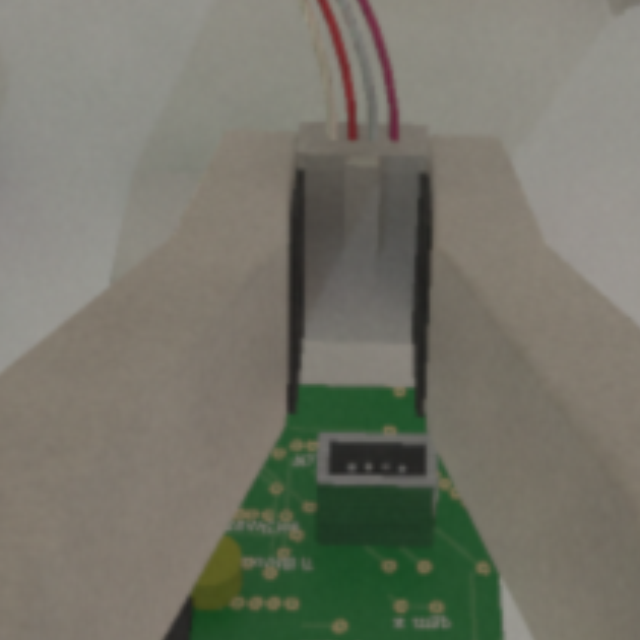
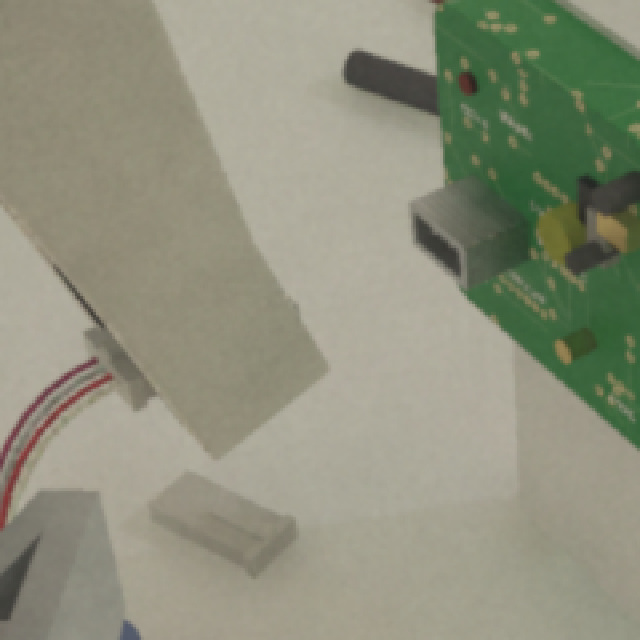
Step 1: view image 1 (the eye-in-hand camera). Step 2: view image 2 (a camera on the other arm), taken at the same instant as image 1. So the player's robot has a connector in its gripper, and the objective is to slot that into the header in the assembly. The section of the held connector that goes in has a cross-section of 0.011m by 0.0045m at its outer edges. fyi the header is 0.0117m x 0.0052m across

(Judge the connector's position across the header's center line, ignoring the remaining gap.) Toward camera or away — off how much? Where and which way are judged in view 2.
6.0 mm toward the camera.
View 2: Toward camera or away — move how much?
6.0 mm away from the camera.
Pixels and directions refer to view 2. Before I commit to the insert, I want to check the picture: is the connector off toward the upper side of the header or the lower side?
It's off toward the upper side in the picture.
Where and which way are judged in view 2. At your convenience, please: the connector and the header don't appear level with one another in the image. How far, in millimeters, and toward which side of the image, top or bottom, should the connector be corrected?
Toward the bottom, 2.7 mm
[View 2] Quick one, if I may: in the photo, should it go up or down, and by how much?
Down, 2.7 mm
